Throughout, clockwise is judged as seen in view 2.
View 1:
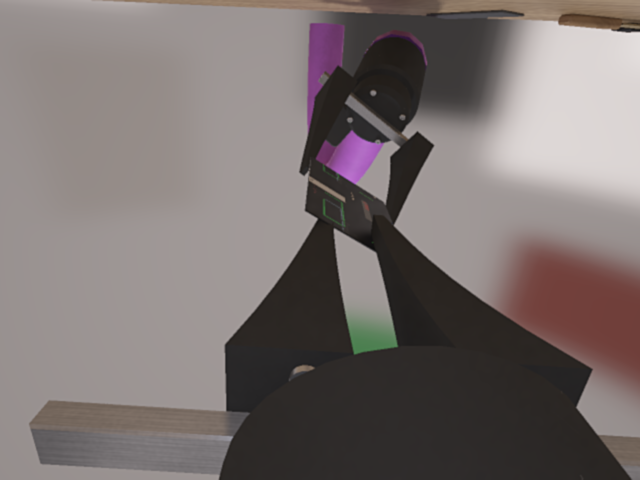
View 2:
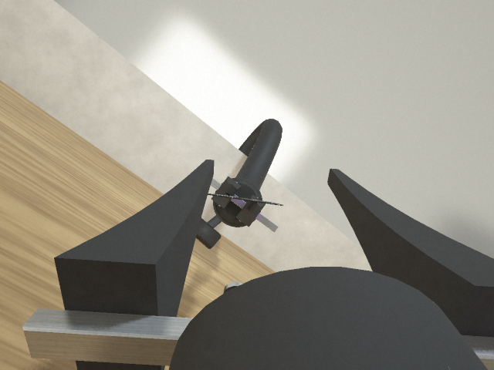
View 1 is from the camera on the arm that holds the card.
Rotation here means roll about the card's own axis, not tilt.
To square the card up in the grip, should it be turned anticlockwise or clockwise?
Clockwise
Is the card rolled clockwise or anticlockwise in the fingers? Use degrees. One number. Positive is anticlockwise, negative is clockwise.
28
